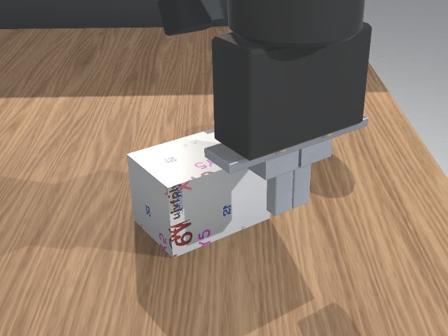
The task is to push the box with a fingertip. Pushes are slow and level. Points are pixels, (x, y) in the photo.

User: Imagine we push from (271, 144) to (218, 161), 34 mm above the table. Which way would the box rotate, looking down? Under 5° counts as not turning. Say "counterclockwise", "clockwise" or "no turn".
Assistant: counterclockwise
